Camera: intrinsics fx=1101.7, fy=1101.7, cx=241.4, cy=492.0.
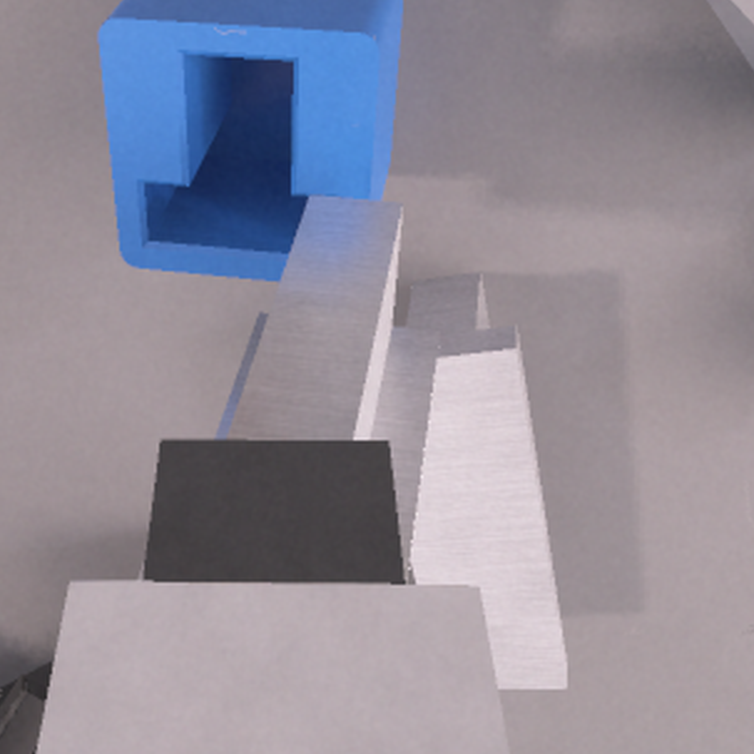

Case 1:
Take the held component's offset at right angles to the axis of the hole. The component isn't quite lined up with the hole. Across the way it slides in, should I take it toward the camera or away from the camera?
toward
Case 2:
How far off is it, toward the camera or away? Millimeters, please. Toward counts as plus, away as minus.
-6 mm
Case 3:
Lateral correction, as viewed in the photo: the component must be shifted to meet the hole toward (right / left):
Left
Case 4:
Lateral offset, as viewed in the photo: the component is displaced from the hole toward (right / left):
Right
